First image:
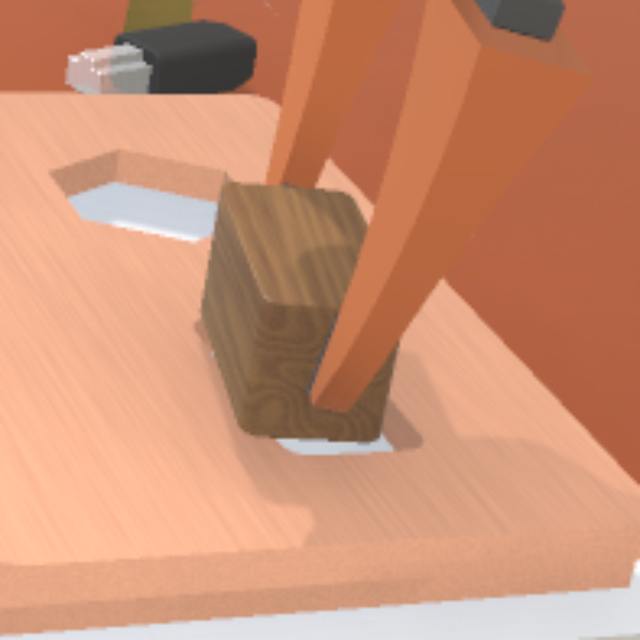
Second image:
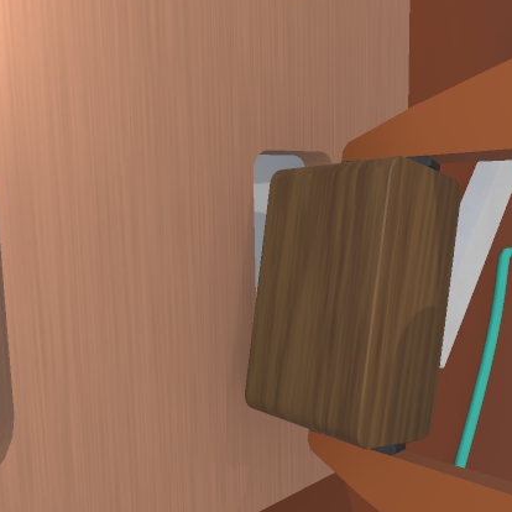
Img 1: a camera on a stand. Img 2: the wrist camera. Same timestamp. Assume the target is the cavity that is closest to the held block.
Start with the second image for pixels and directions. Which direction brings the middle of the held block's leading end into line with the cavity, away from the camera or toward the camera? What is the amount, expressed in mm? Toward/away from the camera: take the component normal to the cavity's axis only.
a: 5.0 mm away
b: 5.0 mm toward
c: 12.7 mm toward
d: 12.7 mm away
a
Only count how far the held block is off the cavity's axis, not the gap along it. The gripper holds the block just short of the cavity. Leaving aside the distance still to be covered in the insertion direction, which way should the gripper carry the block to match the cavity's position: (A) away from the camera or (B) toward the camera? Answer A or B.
A
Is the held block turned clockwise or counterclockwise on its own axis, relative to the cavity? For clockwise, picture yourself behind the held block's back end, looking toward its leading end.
Clockwise
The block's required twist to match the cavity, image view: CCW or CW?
CCW
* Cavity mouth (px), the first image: (305, 381)
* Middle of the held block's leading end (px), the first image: (286, 372)
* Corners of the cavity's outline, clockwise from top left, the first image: (185, 318), (319, 314), (432, 449), (289, 456)
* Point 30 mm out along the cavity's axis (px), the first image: (336, 216)
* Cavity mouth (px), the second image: (296, 266)
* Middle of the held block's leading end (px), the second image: (295, 292)
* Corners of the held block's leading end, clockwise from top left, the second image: (271, 166), (343, 189), (317, 403), (241, 409)
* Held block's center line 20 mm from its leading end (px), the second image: (394, 304)
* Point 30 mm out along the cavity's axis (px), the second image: (449, 277)
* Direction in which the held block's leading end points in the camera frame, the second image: [-0.57, -0.08, 0.82]
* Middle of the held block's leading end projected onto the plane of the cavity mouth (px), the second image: (278, 290)
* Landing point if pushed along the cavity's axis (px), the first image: (282, 395)
